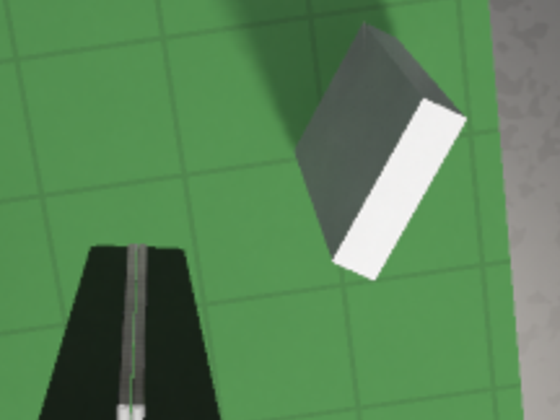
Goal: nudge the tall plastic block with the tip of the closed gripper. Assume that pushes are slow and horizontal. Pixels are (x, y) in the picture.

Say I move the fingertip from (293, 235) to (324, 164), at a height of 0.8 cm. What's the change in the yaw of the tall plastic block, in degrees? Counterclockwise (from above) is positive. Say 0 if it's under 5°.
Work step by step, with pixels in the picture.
In the picture, it goes mostly up.
The center of mass is at (368, 137). Projected to the push's height, it's at (350, 104).
The push's line passes through the center of mass.
Pushing up, through the center of mass, slides it with almost no turn.
Answer: 0
